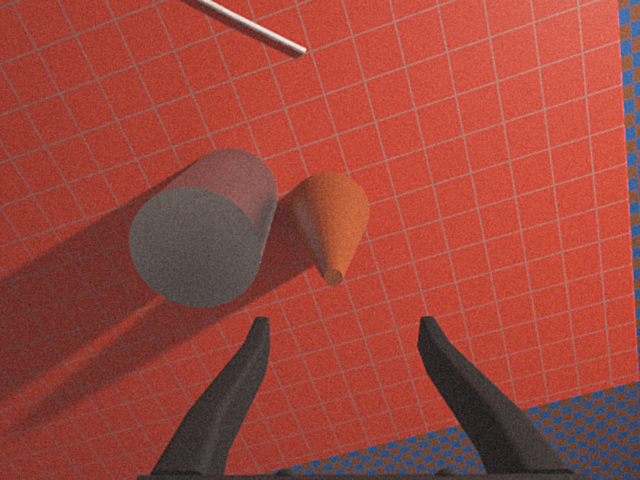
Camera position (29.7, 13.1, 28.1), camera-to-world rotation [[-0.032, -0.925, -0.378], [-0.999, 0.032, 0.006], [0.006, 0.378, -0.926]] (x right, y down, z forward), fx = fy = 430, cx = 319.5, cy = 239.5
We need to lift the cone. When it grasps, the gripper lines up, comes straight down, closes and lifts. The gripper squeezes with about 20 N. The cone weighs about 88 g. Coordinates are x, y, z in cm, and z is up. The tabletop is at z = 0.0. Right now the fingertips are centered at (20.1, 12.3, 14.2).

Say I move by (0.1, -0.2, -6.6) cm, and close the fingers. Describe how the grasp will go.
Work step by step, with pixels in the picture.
Open fingertips: (286, 259) and (394, 259)
Their height above the table: 7.6 cm
Way in: clear.
The fingers overlap it by 2.1 cm from their tips.
Width at the pads: 1.9 cm
Once gripped, the pads press on it about 15° from head-on.
Weight: about 88 g
Center of mass: (329, 227), 0.0 cm horizontally from the middle of where it's gripped
The pads can hold that.
Answer: It's held firmly, and lifts cleanly.
